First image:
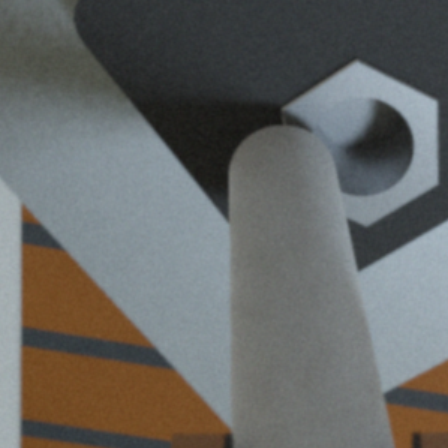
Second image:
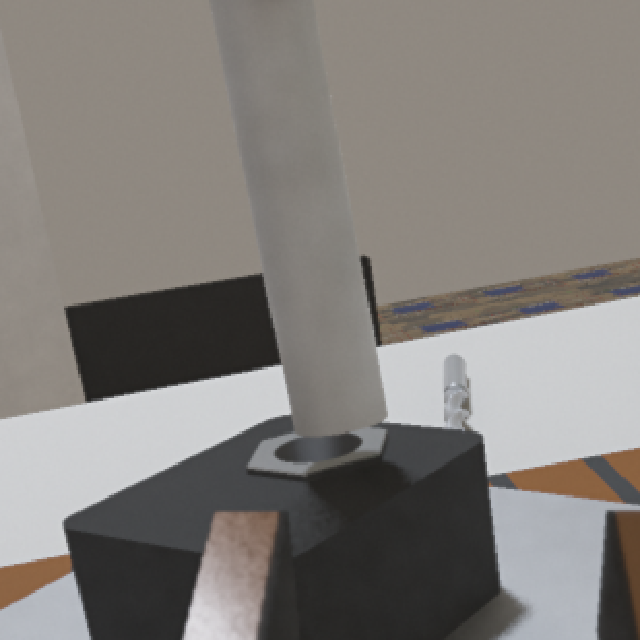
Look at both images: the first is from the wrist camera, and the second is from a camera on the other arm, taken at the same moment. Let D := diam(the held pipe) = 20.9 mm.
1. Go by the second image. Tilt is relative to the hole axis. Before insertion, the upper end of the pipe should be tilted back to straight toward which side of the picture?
Right

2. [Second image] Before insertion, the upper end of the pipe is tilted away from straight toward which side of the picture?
Left

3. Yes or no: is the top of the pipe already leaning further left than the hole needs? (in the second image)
yes

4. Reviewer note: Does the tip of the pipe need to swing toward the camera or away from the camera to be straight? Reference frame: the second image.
The tip needs to swing 5° away from the camera.

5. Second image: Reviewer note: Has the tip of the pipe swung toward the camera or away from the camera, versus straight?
The tip has swung 5° toward the camera.

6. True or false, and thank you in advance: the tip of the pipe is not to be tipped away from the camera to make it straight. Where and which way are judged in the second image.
False

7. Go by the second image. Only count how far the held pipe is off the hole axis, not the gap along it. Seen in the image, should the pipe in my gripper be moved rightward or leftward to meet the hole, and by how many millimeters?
Leftward, 6 mm

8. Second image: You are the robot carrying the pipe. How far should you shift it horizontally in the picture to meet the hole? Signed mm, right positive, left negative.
-6 mm

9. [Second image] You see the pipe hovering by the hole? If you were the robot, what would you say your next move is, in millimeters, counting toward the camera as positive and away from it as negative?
-15 mm

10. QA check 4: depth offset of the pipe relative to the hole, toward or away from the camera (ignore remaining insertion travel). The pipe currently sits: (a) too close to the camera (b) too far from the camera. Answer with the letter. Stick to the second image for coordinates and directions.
a
